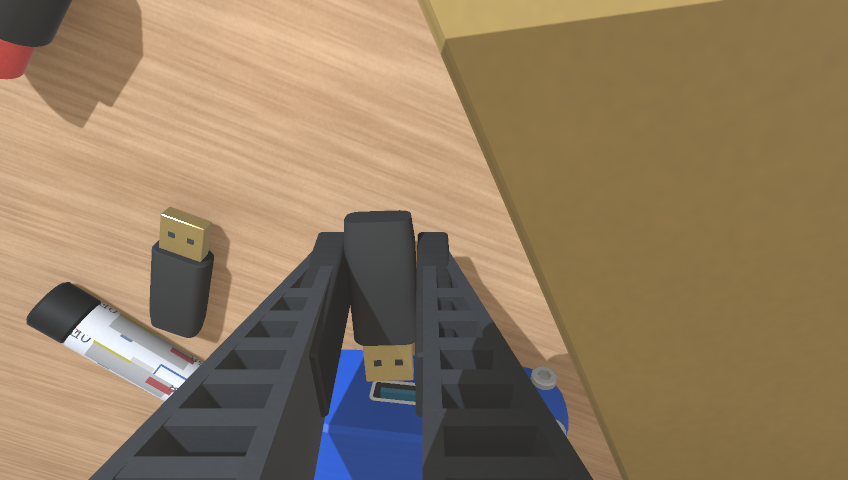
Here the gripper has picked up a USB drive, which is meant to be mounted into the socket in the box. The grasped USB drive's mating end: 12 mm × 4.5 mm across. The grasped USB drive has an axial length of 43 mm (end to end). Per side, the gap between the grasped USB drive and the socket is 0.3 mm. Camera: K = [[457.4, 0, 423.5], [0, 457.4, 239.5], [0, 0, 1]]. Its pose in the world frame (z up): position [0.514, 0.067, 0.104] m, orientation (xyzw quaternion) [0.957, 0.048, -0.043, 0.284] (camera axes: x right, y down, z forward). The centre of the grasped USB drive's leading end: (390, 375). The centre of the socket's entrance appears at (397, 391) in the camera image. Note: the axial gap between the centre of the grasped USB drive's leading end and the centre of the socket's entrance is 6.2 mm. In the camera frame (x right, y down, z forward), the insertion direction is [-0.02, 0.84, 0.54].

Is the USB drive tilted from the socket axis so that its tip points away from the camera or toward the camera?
toward

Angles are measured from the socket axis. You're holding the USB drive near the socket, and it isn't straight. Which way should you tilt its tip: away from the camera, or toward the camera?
away

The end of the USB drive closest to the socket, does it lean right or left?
It leans right.

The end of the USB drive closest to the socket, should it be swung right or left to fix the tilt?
It should be swung left.

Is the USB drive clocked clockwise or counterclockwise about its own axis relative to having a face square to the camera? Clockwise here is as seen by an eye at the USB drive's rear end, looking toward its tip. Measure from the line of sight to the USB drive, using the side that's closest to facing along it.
clockwise

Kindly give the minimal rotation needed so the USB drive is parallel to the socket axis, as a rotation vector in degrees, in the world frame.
[10, 0, -5]

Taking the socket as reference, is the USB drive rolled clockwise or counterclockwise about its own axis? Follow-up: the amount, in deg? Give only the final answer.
6 degrees counterclockwise

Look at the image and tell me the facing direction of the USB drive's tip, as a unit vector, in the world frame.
[0.12, -0.98, 0.18]
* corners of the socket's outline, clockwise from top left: (376, 381), (422, 386), (420, 402), (372, 397)
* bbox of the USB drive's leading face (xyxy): [366, 369, 413, 382]
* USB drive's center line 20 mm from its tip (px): (385, 308)
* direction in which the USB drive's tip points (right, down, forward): [0.04, 0.93, 0.38]
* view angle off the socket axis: 39 degrees
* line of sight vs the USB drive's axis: 52 degrees
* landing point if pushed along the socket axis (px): (390, 391)
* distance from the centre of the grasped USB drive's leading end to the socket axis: 2 mm
